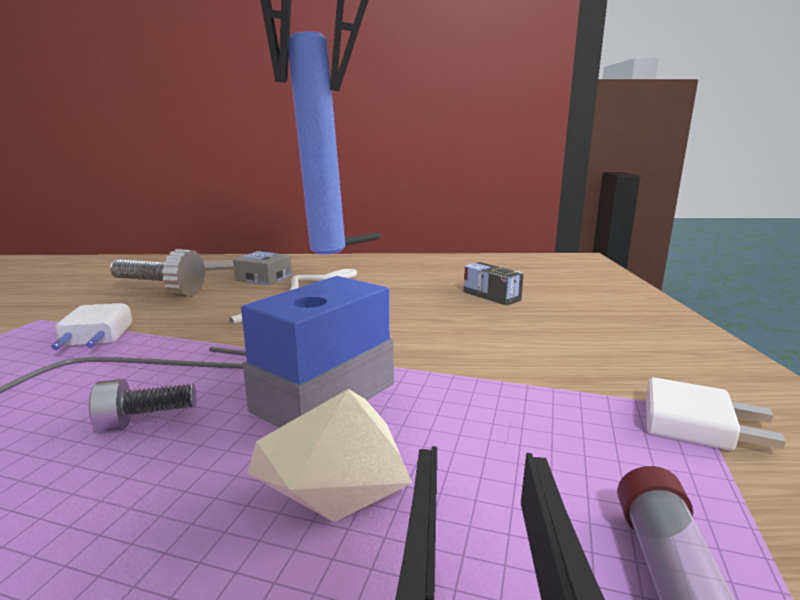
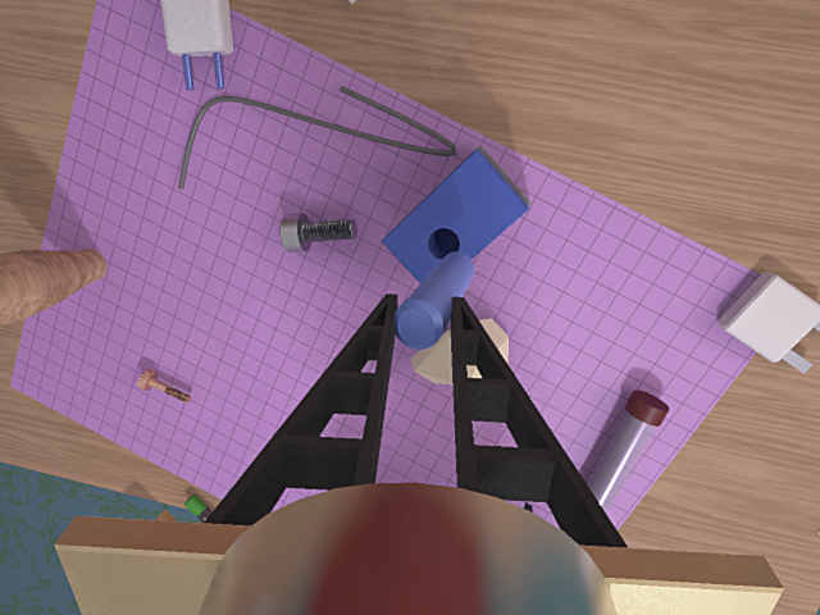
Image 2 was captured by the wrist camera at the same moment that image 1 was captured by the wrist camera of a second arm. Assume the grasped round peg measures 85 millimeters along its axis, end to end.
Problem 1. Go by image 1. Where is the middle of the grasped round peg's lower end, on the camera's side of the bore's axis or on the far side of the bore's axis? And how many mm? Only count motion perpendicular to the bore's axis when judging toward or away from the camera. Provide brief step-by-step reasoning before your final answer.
Leading end at (328, 251), bore at (310, 302)
Gap along the axis ≈ 25.1 mm
Pushed straight in, it lands at (330, 305)
Its miss has a component of 4.4 px towards the camera
Scale that way ≈ 0.71 px/mm
Offset = 4.4 / 0.71 = 6.2 mm
Final answer: camera's side, 6.2 mm
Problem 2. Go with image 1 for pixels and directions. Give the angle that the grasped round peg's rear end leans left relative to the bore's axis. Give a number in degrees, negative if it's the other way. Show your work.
Leading end at (328, 251)
50 mm back along its center line: (316, 131)
If it were straight, that would be at (322, 131)
The difference has a component of 6.2 px left
At about 2.49 px/mm, that's 6.2 / 2.49 = 2.5 mm
Its rear end leans asin(2.5 / 50) = 3° that way, so its leading end points right
Final answer: 3
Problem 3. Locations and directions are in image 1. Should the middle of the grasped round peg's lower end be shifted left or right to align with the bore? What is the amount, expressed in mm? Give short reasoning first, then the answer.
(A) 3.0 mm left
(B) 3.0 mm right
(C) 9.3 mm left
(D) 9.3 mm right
Leading end at (328, 251), bore at (310, 302)
Gap along the axis ≈ 25.1 mm
Pushed straight in, it lands at (330, 305)
Its miss has a component of 20.4 px right
Scale that way ≈ 2.2 px/mm
Offset = 20.4 / 2.2 = 9.3 mm
Final answer: C
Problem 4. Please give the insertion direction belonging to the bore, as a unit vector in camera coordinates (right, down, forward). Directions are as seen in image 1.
[0.00, 0.95, 0.32]
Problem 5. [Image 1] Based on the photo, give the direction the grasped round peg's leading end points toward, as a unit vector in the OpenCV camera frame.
[0.05, 0.94, 0.33]
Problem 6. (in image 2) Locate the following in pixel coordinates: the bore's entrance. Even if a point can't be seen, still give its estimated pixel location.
(443, 244)
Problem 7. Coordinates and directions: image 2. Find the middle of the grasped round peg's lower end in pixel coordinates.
(457, 268)
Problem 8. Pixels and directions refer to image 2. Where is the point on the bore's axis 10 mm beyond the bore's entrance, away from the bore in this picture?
(441, 247)
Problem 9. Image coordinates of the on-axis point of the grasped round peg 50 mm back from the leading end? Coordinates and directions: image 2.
(437, 296)
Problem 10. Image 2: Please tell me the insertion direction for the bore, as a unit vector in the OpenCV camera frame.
[0.18, -0.28, 0.94]
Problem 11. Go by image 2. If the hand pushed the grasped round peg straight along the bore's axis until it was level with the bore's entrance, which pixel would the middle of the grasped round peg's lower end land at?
(462, 257)
